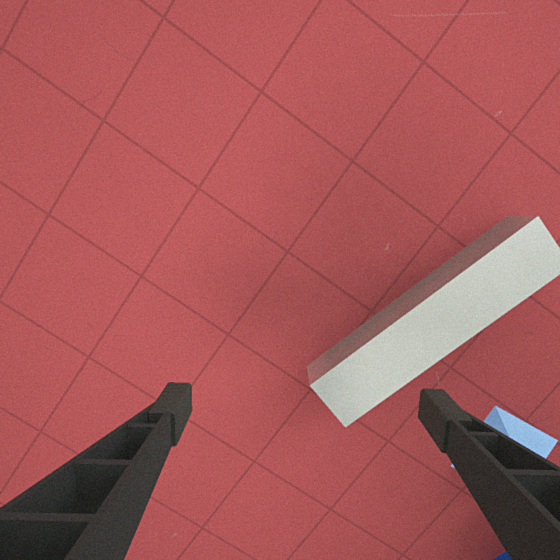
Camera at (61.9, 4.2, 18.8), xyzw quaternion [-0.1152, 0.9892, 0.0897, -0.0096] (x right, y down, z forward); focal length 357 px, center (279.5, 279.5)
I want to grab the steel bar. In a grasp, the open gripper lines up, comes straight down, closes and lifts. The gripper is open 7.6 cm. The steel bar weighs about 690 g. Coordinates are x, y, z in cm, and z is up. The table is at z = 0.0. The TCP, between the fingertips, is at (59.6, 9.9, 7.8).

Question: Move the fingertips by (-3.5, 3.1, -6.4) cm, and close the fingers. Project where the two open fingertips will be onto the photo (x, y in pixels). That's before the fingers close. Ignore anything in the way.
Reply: (275, 403) and (418, 406)

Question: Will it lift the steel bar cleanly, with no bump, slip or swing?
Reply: No

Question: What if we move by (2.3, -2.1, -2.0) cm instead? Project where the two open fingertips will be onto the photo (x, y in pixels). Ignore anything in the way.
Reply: (155, 308) and (356, 313)

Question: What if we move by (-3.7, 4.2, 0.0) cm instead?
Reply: (271, 524) and (481, 529)

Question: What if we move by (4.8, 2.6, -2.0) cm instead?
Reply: (74, 406) and (265, 411)

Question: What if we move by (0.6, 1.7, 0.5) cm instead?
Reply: (160, 446) and (390, 451)

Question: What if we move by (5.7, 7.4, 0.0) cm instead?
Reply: (1, 547) and (209, 552)

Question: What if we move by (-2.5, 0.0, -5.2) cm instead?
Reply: (270, 354) and (427, 358)

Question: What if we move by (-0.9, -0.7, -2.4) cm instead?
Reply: (233, 356) and (423, 360)
